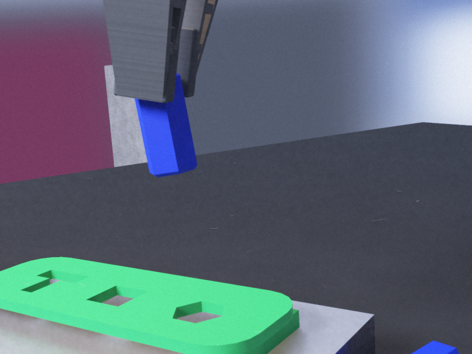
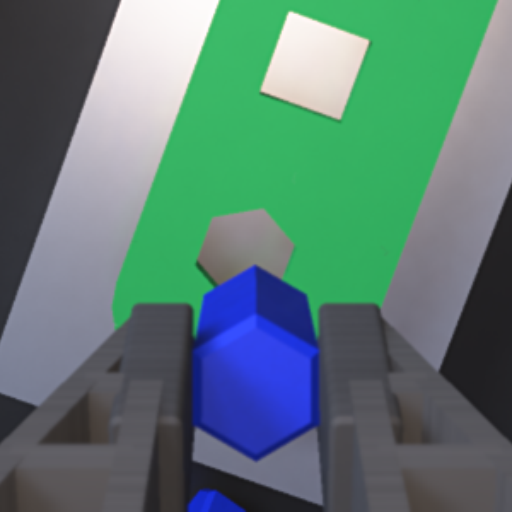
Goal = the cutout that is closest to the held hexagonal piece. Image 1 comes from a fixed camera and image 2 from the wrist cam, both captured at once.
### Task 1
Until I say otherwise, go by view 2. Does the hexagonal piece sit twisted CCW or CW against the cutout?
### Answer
It sits twisted 20° CCW.

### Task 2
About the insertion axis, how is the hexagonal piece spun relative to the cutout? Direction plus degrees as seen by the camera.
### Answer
CCW 20°

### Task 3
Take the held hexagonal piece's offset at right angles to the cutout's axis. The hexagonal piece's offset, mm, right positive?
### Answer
1.7 mm

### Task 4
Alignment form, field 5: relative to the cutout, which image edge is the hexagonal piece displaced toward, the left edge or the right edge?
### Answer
Right edge

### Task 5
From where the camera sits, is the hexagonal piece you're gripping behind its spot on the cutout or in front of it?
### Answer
In front

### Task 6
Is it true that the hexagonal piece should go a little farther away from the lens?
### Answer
Yes

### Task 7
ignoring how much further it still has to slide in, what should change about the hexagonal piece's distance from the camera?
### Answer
make it farther

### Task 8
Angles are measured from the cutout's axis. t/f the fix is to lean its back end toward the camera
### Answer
false

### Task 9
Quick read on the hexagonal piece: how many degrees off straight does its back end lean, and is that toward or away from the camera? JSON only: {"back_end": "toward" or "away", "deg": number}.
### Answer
{"back_end": "toward", "deg": 7}
